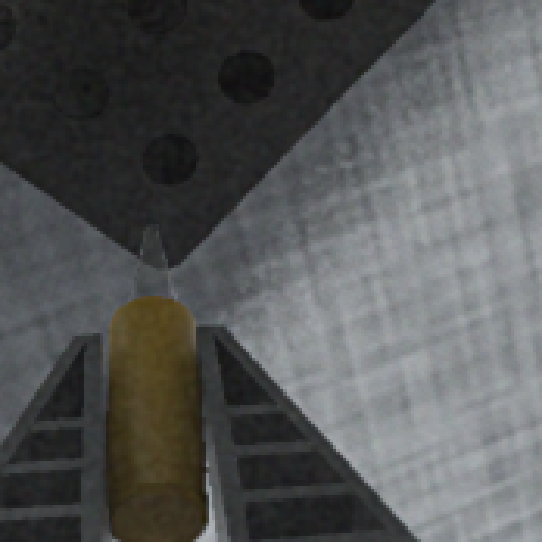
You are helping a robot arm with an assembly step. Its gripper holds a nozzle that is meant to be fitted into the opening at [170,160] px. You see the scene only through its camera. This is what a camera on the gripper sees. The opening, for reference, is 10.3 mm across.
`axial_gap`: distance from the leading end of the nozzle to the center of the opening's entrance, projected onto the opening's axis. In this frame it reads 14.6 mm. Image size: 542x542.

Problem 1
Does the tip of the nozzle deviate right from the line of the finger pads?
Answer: yes

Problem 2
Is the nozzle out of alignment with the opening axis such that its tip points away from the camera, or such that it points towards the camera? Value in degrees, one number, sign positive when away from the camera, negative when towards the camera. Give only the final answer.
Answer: -6.3

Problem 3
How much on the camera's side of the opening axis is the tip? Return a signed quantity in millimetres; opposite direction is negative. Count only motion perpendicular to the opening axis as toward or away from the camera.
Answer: -5.8

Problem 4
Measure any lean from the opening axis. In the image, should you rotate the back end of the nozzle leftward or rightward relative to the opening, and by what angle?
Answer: Rightward, 3.2°

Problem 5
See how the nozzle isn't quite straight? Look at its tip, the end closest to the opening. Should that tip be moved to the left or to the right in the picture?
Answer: Left

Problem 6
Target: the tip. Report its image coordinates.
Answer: (151, 227)

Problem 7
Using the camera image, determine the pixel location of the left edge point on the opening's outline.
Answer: (142, 164)

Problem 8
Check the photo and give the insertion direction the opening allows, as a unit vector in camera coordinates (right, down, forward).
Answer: [-0.09, -0.61, 0.79]

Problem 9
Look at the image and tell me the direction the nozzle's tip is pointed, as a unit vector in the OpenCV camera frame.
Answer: [-0.04, -0.70, 0.71]

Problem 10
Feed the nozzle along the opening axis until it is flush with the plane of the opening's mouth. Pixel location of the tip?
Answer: (148, 191)
